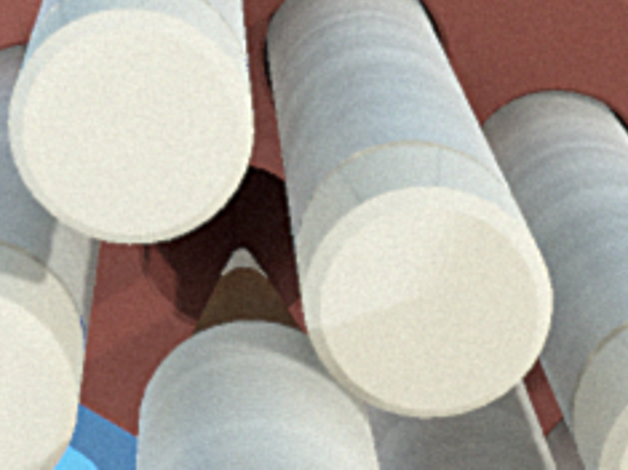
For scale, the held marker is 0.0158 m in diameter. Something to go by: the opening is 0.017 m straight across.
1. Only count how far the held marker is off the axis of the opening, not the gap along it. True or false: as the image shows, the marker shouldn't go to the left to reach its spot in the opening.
False
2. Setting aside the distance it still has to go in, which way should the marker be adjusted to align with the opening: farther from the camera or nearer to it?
Farther
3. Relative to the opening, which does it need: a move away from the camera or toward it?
away
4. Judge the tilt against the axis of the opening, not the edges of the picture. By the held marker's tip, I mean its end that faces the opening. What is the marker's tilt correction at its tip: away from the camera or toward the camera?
The tip needs 2° toward the camera.
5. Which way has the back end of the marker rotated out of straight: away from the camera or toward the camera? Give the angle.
Toward the camera, 2°
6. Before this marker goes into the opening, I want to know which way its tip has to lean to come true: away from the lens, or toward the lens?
Toward the lens
